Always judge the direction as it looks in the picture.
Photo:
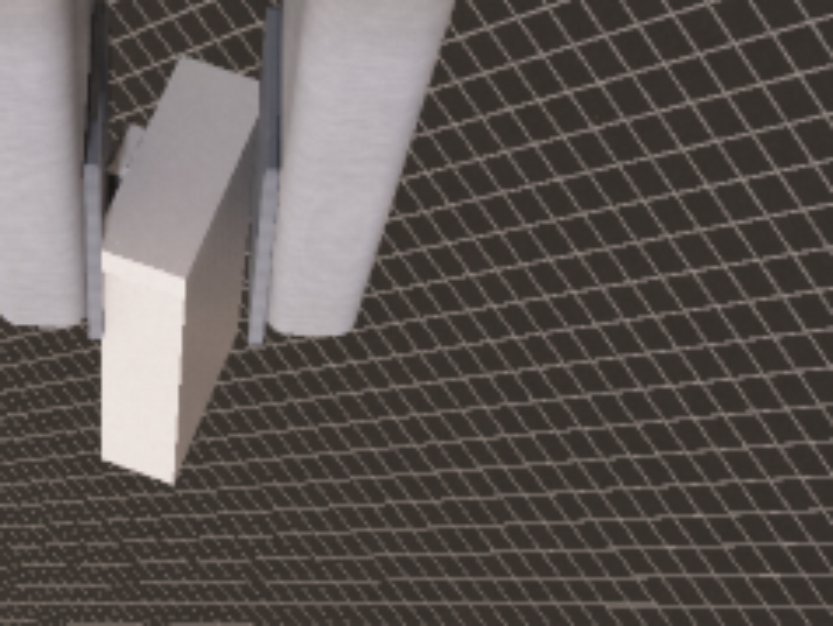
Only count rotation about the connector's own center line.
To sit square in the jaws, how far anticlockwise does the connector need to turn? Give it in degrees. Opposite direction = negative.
19
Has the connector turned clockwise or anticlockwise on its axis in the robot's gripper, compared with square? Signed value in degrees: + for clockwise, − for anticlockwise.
19
